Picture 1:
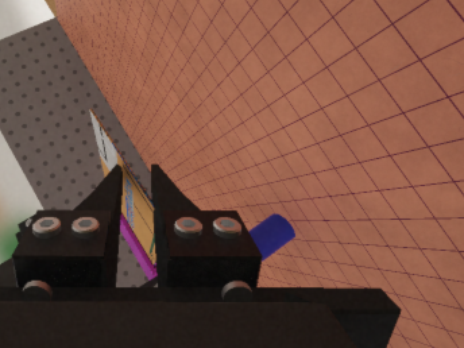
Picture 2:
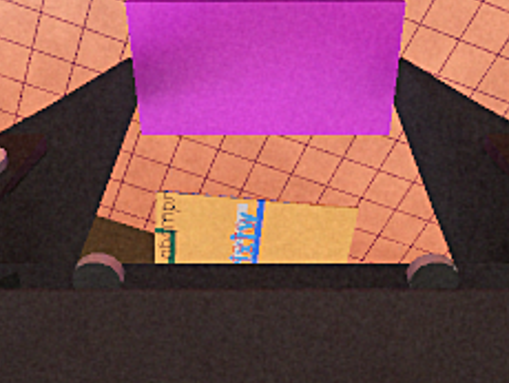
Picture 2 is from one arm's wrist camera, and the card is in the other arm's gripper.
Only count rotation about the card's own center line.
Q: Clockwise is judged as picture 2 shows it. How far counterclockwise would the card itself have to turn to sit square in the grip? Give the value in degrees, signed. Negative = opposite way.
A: 31
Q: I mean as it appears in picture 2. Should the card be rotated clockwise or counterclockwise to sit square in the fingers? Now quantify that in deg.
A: Counterclockwise, 31°
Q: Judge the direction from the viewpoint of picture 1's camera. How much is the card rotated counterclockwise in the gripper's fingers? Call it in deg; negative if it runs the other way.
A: 31
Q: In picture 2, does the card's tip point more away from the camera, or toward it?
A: Toward
